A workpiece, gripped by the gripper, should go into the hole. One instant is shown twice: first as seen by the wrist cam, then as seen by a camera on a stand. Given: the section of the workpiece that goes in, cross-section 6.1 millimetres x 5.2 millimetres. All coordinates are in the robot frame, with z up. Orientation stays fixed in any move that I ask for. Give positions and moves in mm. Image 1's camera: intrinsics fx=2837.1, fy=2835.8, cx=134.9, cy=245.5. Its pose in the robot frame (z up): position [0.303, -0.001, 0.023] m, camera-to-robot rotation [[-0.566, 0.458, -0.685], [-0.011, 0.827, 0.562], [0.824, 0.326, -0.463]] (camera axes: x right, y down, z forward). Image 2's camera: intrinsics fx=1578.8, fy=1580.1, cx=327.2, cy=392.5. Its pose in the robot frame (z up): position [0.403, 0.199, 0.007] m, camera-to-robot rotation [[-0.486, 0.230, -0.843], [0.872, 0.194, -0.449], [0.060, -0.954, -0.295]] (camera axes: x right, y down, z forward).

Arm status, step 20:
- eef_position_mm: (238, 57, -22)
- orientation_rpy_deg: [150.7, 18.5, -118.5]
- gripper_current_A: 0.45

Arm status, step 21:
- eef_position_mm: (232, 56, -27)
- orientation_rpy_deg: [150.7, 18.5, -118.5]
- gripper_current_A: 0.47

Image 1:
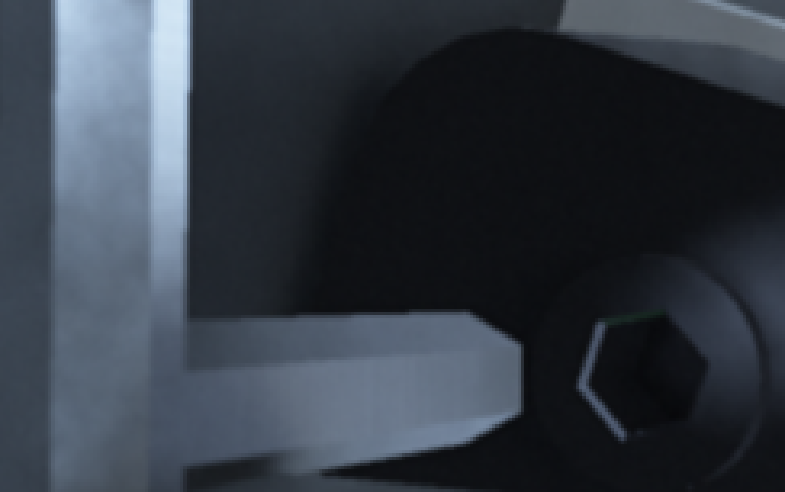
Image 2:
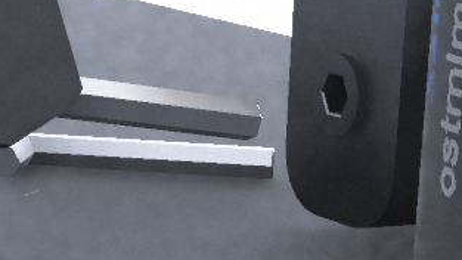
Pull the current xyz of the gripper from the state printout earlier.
(232, 56, -27)

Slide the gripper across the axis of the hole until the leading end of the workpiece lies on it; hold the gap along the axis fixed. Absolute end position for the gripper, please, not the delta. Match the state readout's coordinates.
(232, 56, -23)

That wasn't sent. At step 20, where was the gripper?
(238, 57, -22)
